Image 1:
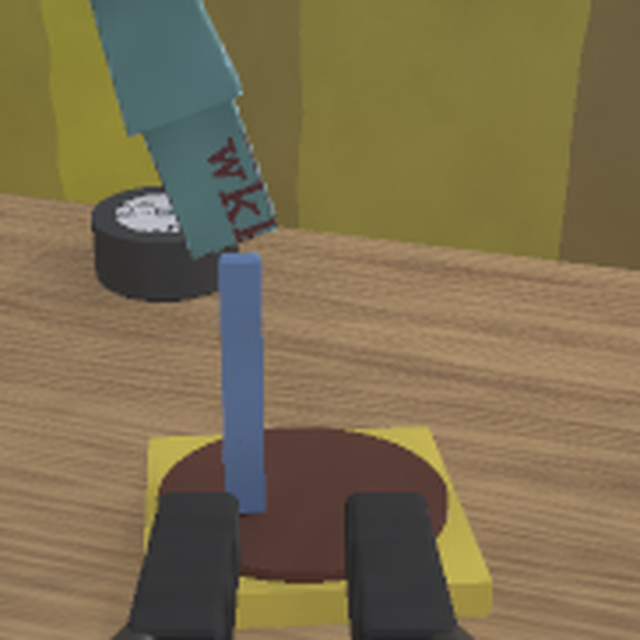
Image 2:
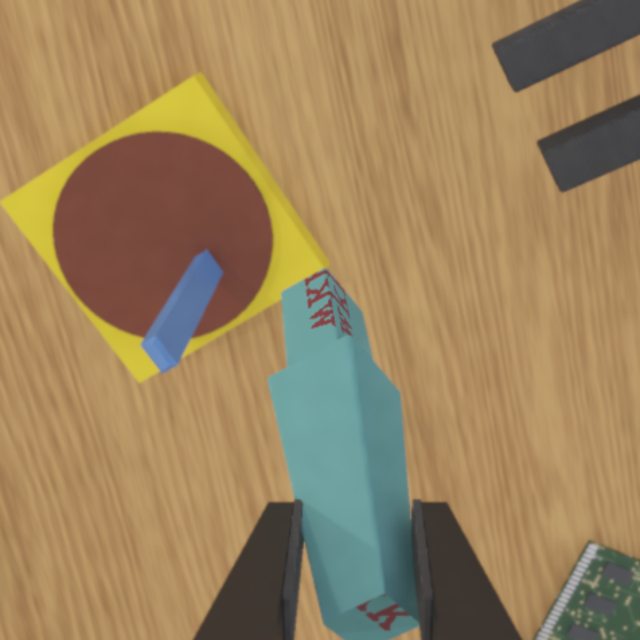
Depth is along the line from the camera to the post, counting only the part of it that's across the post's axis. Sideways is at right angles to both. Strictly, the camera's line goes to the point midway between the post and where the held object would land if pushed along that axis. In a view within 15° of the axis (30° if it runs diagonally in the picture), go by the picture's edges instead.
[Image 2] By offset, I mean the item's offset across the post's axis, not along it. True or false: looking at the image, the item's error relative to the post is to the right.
True
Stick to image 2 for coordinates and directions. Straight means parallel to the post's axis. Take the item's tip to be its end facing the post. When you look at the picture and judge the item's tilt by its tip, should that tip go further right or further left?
The tip should go further right.
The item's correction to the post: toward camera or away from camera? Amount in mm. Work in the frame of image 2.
Away from camera, 34.7 mm.
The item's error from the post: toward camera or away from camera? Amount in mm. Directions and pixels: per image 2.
Toward camera, 34.7 mm.
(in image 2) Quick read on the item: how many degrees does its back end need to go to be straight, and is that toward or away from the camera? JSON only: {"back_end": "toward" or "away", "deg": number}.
{"back_end": "toward", "deg": 14}
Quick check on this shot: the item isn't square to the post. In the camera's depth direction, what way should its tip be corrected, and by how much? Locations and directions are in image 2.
Away from the camera, 14°
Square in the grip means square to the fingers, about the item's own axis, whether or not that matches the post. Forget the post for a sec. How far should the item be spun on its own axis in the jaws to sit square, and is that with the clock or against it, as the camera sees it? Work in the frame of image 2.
30 degrees with the clock
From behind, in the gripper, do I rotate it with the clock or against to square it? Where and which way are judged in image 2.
with
